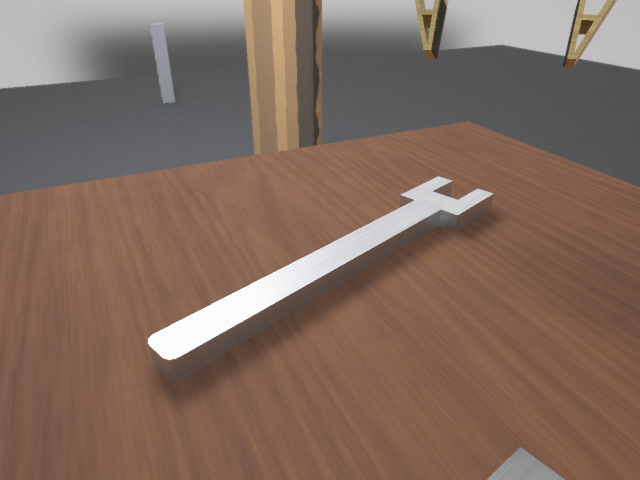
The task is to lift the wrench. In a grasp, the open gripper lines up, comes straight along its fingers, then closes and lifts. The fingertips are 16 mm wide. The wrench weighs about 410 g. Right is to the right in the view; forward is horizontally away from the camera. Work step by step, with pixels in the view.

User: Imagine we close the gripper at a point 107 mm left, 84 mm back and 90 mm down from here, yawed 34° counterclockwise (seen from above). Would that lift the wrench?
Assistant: Open fingertips: [236, 280] and [373, 266]
Their height above the table: 2 mm
Way in: a finger hits the wrench at [374, 239].
Answer: No.
